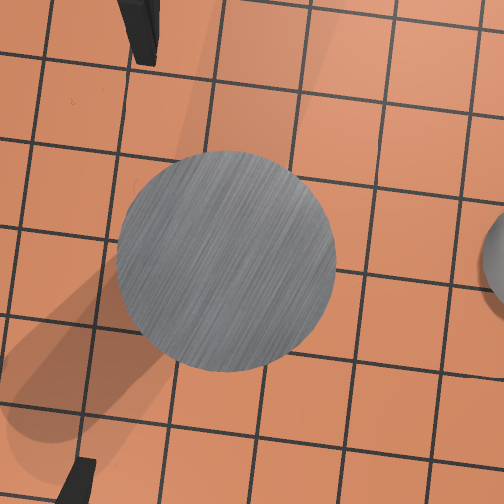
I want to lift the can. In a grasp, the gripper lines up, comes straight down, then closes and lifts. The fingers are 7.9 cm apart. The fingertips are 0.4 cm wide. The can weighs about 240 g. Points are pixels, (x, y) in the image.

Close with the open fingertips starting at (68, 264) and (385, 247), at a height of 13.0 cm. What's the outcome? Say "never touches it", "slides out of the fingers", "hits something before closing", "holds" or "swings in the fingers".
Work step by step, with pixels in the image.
Way in: clear.
The fingers overlap it by 0.4 cm from their tips.
Width at the pads: 5.2 cm
Once gripped, the pads press on it head-on.
Weight: about 240 g
Center of mass: (211, 247), 0.3 cm horizontally from the middle of where it's gripped
The pads can hold that.
Answer: holds
